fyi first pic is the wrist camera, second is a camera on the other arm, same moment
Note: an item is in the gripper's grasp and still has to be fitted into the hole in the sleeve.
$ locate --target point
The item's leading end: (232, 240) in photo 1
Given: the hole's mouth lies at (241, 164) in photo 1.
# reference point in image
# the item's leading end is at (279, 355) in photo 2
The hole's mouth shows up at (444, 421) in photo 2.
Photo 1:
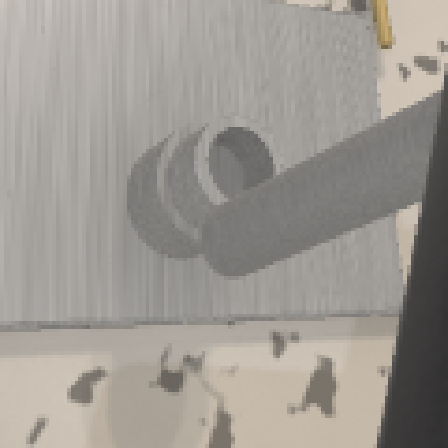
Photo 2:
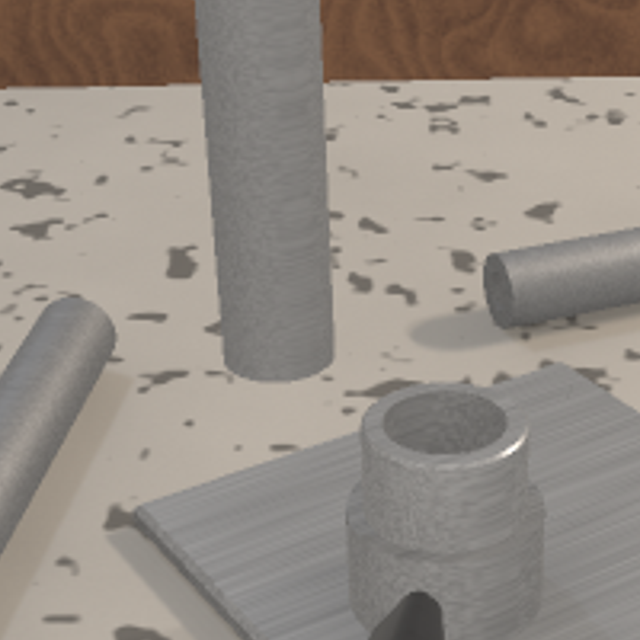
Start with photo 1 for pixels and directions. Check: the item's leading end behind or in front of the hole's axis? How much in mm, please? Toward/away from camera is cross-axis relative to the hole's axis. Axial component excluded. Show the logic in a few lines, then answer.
Photo 1: tip at (232, 240), hole at (241, 164)
Photo 2: tip at (279, 355), hole at (444, 421)
Let g be the gap along the axis, d the offset away from photo 1's camera, and s the offset downward in photo 1
s ≈ 10.8 mm
In photo 1 it looks -6.8 mm out along the axis: 0.58 g + 0.82 d - 0.04 s = -6.8
In photo 2 it looks 7.3 mm out along the axis: 0.86 g - 0.27 d - 0.43 s = 7.3
Solving: g = 9.4 mm, d = -14.4 mm
=> In front, 14.4 mm
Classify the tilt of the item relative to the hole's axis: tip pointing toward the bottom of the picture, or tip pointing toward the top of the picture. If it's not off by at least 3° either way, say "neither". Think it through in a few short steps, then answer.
Tip at (232, 240)
50 mm back along its center line: (420, 151)
If it were straight, that would be at (420, 151)
The difference has a component of 0.0 px toward the bottom of the picture
At about 7.57 px/mm, that's 0.0 / 7.57 = 0.0 mm
Its rear end leans asin(0.0 / 50) = 0° that way
=> neither
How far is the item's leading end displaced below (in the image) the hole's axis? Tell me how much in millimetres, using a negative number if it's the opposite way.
10.8
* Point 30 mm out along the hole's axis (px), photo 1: (334, 112)
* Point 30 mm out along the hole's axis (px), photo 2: (443, 172)
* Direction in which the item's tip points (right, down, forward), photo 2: [0.01, 0.86, 0.50]
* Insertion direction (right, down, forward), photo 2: [0.01, 0.86, 0.50]
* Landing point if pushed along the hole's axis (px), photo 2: (283, 429)
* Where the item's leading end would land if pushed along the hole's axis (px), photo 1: (204, 253)
